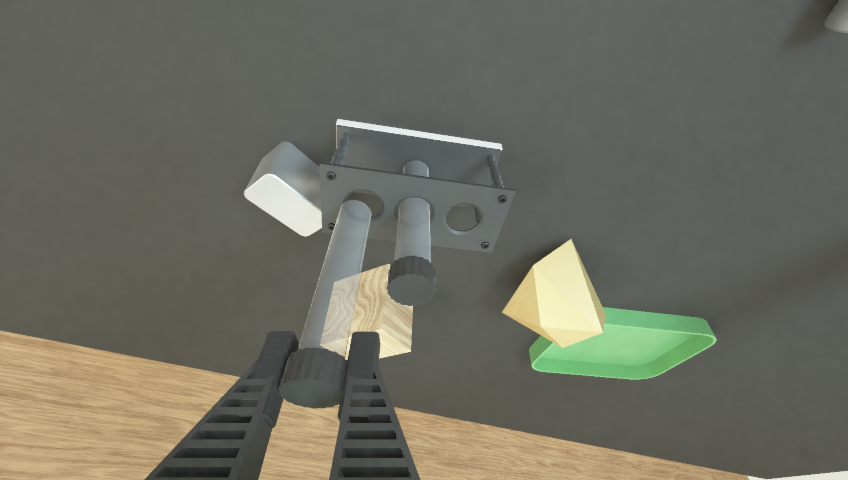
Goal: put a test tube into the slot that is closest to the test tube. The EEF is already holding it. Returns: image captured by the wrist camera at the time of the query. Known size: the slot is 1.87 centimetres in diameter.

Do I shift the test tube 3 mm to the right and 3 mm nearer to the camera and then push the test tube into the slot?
Yes. It's already straight, so go ahead.

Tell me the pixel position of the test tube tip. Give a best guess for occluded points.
(355,211)

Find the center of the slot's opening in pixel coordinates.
(363,206)

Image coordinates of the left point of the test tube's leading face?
(341,208)

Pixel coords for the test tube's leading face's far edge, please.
(353,222)

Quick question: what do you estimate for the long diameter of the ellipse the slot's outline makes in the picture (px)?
37 px

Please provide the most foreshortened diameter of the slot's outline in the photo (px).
29 px

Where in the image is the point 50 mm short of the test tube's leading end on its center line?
(338,284)

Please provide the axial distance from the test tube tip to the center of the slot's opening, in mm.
2 mm

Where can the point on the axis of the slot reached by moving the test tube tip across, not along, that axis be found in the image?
(363,208)

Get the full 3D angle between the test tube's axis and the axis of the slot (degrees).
0°
